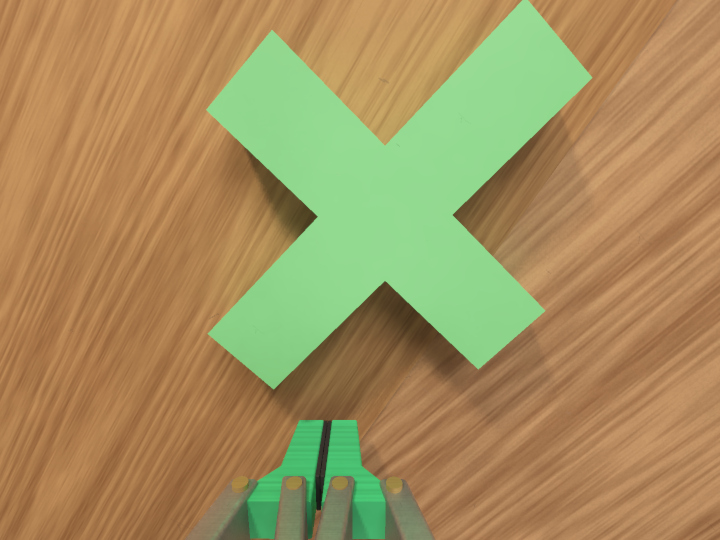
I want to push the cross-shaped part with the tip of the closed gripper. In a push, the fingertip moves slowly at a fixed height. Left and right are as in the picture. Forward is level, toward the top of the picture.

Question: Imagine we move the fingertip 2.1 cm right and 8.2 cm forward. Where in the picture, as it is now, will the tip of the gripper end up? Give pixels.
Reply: [388, 208]

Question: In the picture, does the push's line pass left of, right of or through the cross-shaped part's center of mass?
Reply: Through it

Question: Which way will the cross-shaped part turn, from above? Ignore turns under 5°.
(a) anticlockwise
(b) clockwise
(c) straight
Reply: c
